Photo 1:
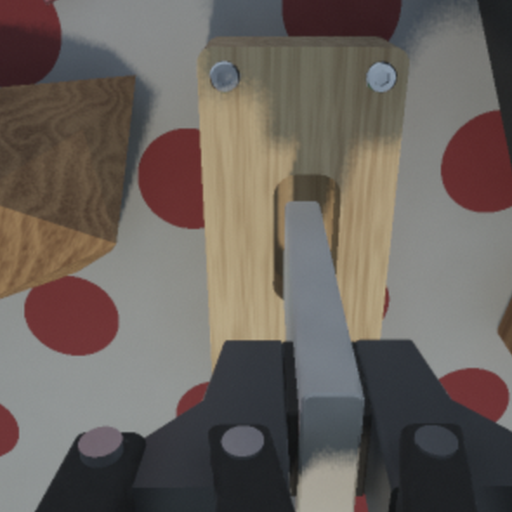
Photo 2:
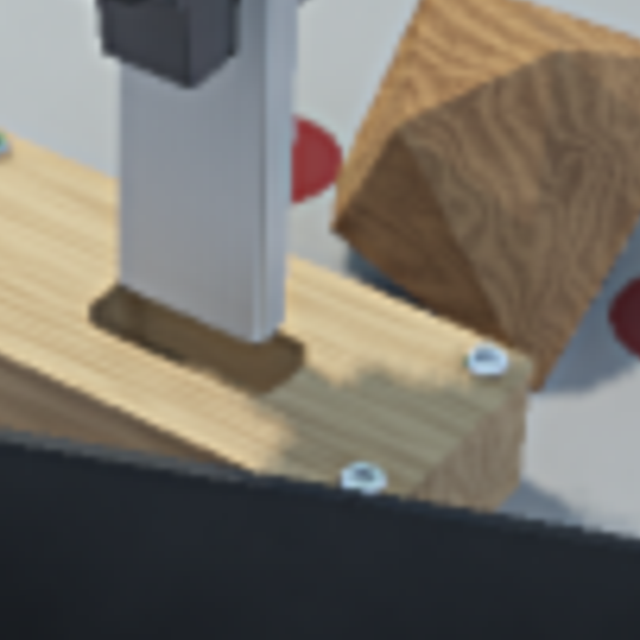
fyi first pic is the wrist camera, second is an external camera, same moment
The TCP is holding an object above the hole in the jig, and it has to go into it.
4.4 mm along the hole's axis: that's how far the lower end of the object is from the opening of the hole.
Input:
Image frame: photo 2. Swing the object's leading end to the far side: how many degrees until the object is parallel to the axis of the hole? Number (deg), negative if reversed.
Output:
0

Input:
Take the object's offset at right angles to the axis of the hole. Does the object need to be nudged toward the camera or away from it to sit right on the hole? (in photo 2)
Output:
Toward it

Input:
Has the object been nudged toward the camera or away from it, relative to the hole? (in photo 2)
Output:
Away from it

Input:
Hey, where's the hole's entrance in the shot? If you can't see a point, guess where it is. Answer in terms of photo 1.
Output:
x=305, y=242

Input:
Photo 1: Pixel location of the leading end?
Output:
x=300, y=252

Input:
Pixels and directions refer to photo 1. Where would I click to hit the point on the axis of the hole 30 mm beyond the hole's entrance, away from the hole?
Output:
x=316, y=311

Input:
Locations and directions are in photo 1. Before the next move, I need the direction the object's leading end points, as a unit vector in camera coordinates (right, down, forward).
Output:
[0.00, -0.45, 0.89]

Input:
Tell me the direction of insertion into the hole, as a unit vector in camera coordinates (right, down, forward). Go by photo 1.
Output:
[-0.01, -0.45, 0.89]

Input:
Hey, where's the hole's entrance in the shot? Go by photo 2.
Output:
x=197, y=334

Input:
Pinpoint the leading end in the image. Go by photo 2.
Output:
x=200, y=302

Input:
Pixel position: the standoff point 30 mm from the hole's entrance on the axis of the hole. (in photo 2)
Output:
x=201, y=153

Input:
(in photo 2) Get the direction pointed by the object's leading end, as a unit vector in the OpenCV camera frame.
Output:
[-0.01, 0.71, 0.70]

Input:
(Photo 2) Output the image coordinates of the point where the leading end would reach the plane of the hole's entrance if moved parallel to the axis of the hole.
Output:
x=199, y=327

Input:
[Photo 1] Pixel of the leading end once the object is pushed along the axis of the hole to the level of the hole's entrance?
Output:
x=299, y=244
